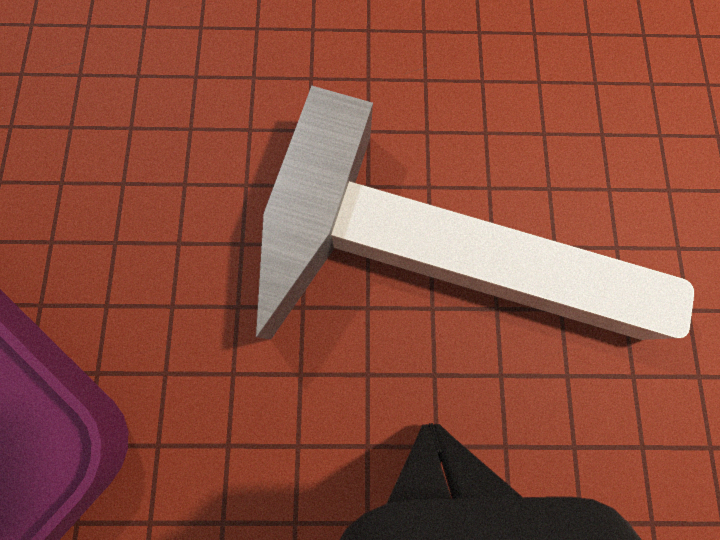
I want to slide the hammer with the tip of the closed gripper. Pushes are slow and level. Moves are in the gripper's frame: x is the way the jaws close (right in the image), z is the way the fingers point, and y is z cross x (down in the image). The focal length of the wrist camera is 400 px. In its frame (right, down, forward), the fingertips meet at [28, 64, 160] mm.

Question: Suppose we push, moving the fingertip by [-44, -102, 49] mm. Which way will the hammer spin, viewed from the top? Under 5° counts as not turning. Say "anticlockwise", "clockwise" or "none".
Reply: anticlockwise
